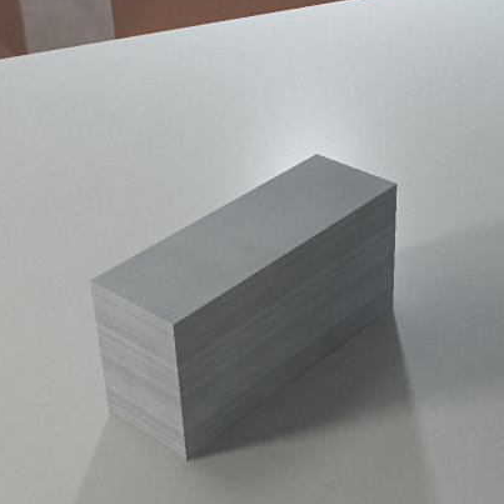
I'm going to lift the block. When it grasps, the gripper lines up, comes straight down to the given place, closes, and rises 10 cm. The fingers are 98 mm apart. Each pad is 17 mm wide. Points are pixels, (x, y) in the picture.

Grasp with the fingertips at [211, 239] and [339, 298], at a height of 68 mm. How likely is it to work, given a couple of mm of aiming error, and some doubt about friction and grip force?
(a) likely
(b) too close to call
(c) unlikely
a
